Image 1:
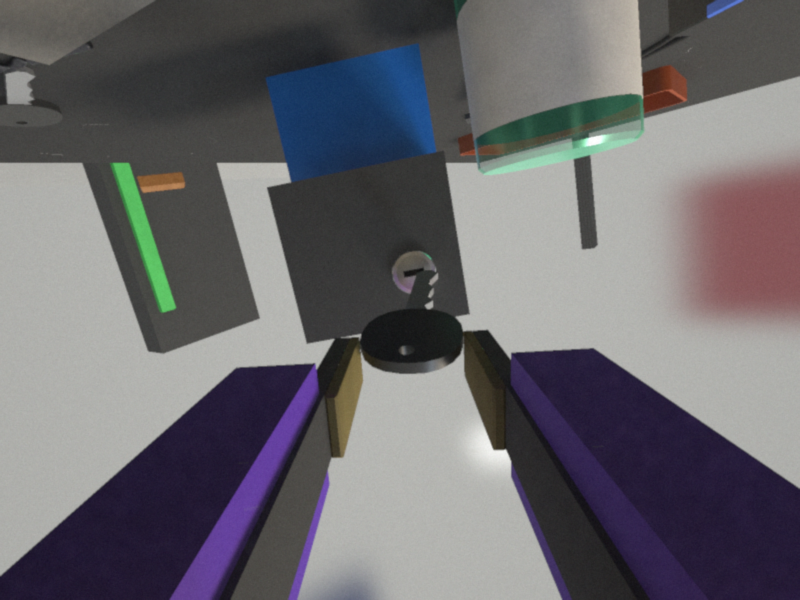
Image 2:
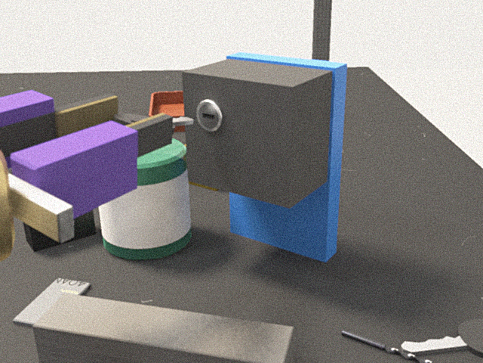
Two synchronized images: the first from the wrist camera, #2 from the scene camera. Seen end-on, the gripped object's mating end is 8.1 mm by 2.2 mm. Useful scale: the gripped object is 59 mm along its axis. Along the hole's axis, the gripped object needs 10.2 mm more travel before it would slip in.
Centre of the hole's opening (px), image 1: [414, 272]
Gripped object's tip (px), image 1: [428, 272]
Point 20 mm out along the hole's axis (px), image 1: [415, 280]
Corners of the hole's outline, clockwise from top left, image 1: [403, 271], [423, 267], [425, 273], [404, 277]
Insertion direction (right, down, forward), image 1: [0.02, -0.21, 0.98]
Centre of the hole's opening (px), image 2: [208, 116]
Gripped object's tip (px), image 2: [189, 120]
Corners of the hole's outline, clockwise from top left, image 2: [202, 112], [214, 115], [214, 119], [202, 117]
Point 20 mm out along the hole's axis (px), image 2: [185, 125]
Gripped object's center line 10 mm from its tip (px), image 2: [180, 120]
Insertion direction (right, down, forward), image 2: [0.57, -0.33, 0.76]
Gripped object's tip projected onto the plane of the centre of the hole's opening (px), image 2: [200, 115]
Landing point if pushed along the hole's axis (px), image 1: [427, 269]

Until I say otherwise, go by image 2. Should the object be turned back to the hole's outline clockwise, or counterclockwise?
counterclockwise

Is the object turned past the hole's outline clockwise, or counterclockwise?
clockwise

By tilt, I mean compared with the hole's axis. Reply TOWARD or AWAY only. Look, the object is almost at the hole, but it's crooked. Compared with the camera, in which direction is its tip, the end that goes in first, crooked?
AWAY

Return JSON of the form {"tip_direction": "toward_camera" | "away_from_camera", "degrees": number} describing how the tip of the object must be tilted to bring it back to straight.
{"tip_direction": "toward_camera", "degrees": 16}

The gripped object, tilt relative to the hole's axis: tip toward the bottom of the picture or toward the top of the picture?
Down

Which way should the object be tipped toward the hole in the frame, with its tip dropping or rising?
rising

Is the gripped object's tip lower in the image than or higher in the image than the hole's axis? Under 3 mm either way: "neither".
neither

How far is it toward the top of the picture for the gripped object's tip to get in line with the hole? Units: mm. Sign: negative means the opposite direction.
-1.9

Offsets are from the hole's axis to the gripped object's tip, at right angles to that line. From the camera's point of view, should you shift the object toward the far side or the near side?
The near side

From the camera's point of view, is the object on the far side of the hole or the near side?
The far side
